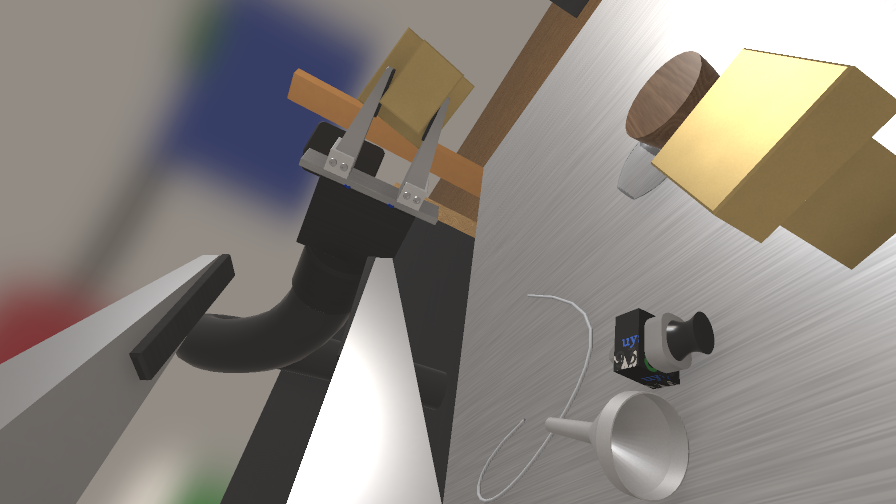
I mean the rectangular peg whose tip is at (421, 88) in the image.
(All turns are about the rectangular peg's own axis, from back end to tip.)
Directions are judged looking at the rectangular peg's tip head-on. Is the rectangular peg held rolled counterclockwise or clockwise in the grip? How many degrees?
clockwise, 13 deg
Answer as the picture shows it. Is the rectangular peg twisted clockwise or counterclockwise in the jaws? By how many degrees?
clockwise, 13 deg
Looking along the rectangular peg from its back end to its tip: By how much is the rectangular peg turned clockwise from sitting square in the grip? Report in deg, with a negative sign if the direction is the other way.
-13
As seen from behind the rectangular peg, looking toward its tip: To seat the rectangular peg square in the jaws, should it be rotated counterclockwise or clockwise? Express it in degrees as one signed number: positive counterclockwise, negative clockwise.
-13
